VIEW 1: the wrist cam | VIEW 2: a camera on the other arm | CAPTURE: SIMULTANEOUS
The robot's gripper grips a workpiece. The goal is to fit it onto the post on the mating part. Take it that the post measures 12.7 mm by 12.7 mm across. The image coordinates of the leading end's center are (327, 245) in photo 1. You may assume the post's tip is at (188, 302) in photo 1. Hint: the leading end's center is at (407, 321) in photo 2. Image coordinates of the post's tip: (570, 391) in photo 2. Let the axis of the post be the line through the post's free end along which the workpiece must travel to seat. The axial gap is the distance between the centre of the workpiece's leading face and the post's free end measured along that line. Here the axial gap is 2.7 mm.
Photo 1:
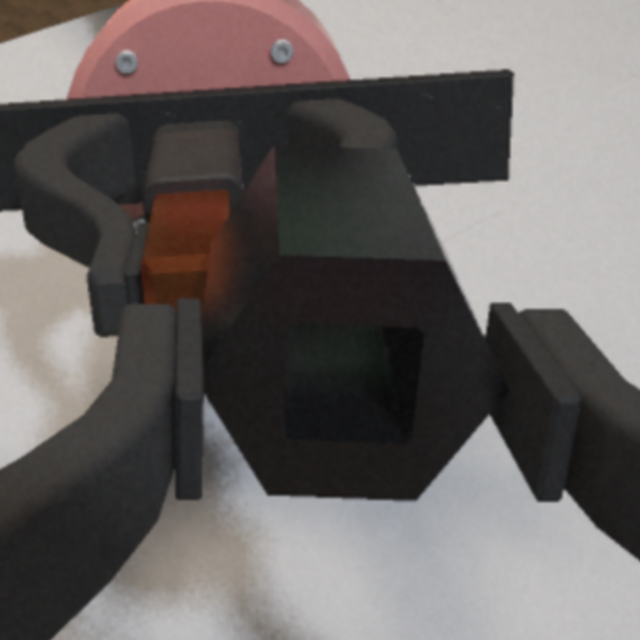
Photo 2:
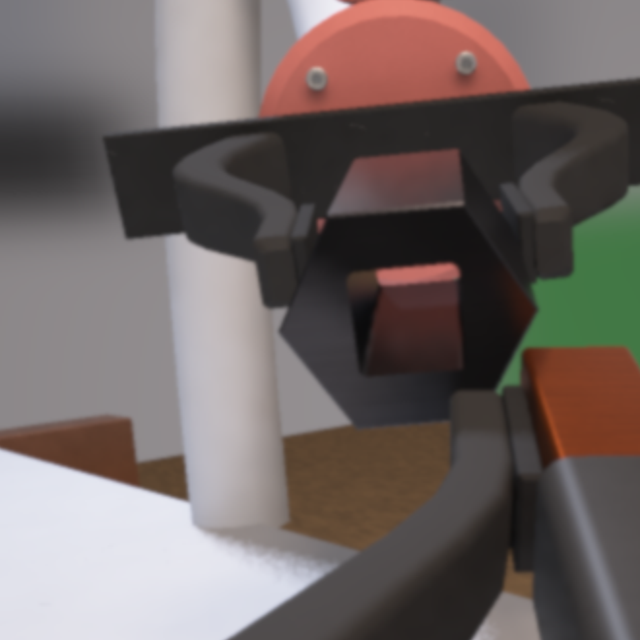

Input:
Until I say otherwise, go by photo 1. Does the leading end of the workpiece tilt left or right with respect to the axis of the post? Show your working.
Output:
Leading end at (327, 245)
30 mm back along its center line: (344, 343)
If it were straight, that would be at (353, 341)
The difference has a component of 9.0 px left
At about 9.36 px/mm, that's 9.0 / 9.36 = 1.0 mm
Its rear end leans asin(1.0 / 30) = 2° that way, so its leading end points right
So: right
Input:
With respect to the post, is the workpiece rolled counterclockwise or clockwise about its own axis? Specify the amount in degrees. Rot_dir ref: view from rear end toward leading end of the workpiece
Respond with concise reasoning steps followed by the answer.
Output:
Across its leading end, its midline runs from (218, 242) to (437, 249)
Matched to the post, that would run from (218, 251) to (438, 239)
So it's rolled about 5° clockwise
So: 5 deg clockwise
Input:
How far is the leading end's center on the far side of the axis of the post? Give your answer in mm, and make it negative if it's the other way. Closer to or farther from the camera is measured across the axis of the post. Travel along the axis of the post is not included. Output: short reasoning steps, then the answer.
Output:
Photo 1: leading end at (327, 245), post at (188, 302)
Photo 2: leading end at (407, 321), post at (570, 391)
Let g be the gap along the axis, d the offset away from photo 1's camera, and s the offset to the right in photo 1
s ≈ 19.6 mm
In photo 1 it looks -9.0 mm out along the axis: 0.39 g + 0.91 d - 0.16 s = -9.0
In photo 2 it looks 14.8 mm out along the axis: 0.42 g - 0.83 d + 0.37 s = 14.8
Solving: g = 2.8 mm, d = -7.7 mm
So: -7.7
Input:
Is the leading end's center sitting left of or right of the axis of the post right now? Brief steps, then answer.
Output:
Leading end at (327, 245), post at (188, 302)
Gap along the axis ≈ 2.7 mm
Pushed straight on, it lands at (326, 239)
Its miss has a component of 142.0 px right
Scale that way ≈ 7.26 px/mm
Offset = 142.0 / 7.26 = 19.6 mm
So: right
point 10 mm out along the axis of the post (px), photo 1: (186, 332)
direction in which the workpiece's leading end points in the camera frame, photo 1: [0.04, -0.43, 0.90]
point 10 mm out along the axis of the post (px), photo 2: (558, 361)
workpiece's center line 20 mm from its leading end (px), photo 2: (412, 276)
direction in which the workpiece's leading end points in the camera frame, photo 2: [-0.01, 0.39, -0.92]
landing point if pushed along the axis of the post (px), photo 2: (407, 329)
